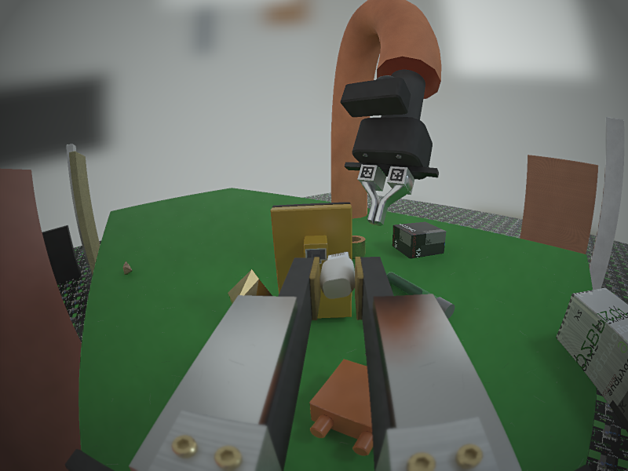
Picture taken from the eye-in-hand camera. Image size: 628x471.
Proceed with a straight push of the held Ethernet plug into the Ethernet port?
Not yet. Swing the held Ethernet plug's back end 6° right, pivoting on its tip. Turn it 11° clockwise, as seen from its back end. Shift the held Ethernet plug 13.9 mm left and 0.9 mm away from the camera. Then push it straight in.
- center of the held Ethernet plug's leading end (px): (339, 258)
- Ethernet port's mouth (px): (315, 254)
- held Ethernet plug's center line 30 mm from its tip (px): (337, 281)
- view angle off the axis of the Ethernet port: 21°
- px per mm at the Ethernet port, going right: 1.6
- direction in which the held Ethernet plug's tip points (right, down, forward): [0.11, -0.29, 0.95]
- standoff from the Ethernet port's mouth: 12.8 mm
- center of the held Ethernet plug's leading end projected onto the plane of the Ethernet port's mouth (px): (337, 251)
